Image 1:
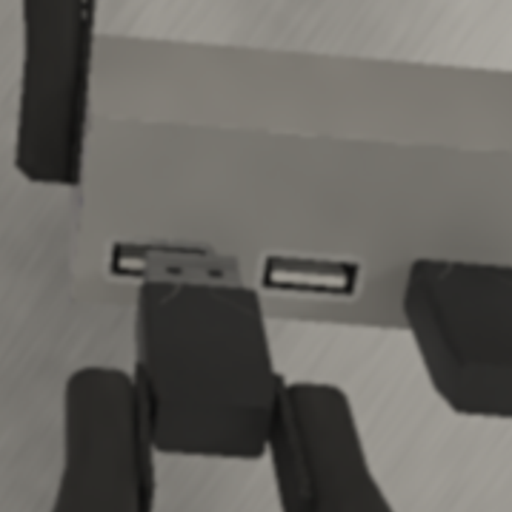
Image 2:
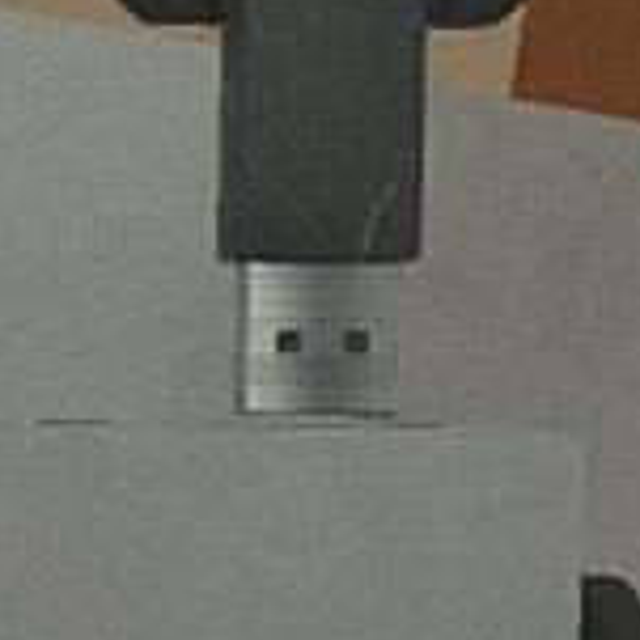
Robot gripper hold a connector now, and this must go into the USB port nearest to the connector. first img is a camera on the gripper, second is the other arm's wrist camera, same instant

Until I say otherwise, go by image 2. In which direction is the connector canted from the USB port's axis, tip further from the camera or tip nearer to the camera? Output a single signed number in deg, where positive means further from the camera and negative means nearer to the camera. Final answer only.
-1.5

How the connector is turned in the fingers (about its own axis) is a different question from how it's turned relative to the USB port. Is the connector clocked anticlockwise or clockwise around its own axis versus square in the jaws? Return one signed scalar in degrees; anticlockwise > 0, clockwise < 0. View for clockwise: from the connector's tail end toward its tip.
0.0

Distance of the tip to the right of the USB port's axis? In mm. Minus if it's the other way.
-4

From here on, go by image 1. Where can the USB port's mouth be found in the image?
[157, 262]

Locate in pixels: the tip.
[189, 267]

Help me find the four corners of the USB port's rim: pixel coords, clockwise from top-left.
[113, 241], [206, 249], [201, 282], [109, 274]

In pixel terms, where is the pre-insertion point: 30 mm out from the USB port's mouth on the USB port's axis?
[170, 372]

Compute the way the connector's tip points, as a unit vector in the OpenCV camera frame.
[0.02, -0.50, 0.87]

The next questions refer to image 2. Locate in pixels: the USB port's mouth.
[366, 426]

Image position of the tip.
[314, 416]

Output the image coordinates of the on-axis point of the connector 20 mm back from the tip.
[319, 160]

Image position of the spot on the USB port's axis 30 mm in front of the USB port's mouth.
[377, 41]

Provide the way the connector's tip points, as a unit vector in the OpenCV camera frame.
[-0.01, 1.00, 0.04]

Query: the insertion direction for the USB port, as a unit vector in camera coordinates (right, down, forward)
[-0.01, 1.00, 0.07]

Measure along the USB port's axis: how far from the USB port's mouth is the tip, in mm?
1 mm

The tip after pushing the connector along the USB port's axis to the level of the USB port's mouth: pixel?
[313, 425]

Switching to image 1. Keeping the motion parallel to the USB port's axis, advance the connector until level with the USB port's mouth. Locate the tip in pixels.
[189, 265]
